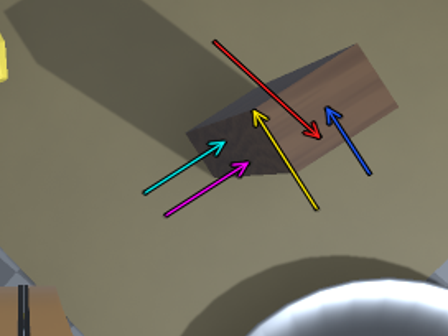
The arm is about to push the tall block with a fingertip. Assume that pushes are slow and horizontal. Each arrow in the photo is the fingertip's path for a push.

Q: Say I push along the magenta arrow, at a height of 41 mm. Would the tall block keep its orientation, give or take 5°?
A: No.
